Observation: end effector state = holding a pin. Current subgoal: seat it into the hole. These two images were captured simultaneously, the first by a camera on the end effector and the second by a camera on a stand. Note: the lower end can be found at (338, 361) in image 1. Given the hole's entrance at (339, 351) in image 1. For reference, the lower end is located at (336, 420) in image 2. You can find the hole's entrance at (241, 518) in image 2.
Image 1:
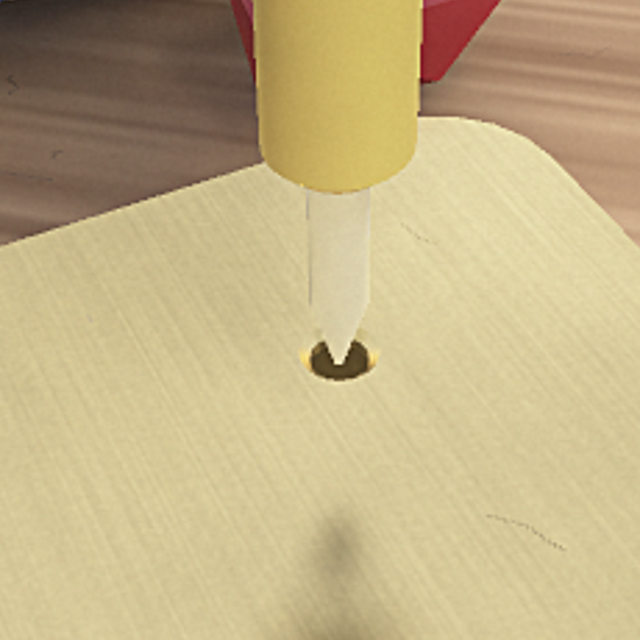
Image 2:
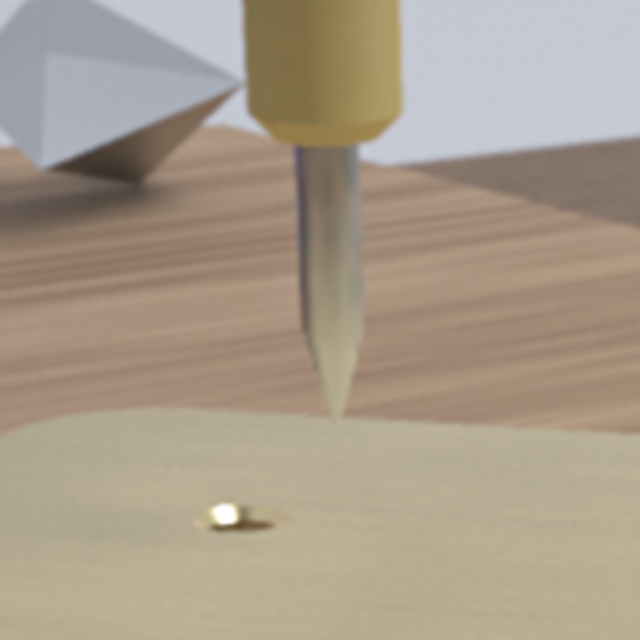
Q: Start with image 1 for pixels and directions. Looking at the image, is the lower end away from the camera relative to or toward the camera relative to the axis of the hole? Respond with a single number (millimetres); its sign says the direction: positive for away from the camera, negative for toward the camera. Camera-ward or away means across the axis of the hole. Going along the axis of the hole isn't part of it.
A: -11.5
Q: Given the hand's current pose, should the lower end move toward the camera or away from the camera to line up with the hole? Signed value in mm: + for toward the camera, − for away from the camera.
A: -11.5
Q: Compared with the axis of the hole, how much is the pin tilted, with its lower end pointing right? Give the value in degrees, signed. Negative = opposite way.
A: 0
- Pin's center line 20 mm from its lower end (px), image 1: (338, 187)
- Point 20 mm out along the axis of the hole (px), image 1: (338, 195)
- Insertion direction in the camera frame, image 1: [0.05, 0.71, 0.70]
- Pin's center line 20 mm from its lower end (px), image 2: (327, 172)
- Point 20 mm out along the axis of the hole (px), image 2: (229, 284)
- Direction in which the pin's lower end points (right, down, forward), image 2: [-0.02, 0.93, 0.36]
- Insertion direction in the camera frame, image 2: [-0.01, 0.93, 0.36]
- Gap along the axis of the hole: 10.5 mm
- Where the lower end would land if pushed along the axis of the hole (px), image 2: (340, 544)
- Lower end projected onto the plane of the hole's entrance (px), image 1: (339, 439)
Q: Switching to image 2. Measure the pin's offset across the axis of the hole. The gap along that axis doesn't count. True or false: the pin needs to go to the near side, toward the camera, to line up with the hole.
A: False
